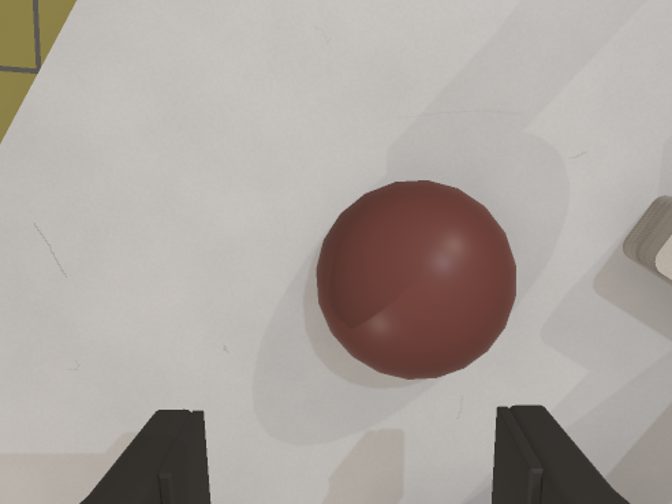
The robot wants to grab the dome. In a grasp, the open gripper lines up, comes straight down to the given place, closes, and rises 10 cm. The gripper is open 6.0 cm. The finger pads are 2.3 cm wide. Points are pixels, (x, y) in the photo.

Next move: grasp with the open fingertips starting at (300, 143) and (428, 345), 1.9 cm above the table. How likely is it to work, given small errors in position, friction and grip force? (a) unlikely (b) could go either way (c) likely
a
